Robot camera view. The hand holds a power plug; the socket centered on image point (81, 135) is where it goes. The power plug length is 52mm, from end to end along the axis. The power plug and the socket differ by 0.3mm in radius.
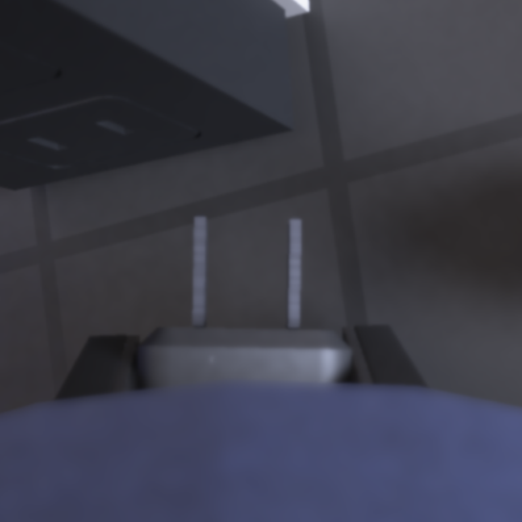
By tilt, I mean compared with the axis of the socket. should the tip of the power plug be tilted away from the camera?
yes
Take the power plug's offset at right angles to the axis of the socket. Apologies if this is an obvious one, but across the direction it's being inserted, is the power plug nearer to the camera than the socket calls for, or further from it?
nearer
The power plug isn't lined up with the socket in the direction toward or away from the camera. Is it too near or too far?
Too near
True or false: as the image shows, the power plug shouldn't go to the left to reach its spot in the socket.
False
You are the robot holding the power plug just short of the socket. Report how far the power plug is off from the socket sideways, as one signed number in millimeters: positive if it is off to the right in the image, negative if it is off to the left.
+23 mm
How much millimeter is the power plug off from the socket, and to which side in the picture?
23 mm to the right
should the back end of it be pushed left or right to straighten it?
right
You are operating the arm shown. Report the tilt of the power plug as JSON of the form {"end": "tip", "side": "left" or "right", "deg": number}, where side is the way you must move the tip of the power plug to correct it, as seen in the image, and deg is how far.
{"end": "tip", "side": "left", "deg": 5}
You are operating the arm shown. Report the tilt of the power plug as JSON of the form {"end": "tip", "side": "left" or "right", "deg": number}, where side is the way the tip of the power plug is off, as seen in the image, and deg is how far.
{"end": "tip", "side": "right", "deg": 5}
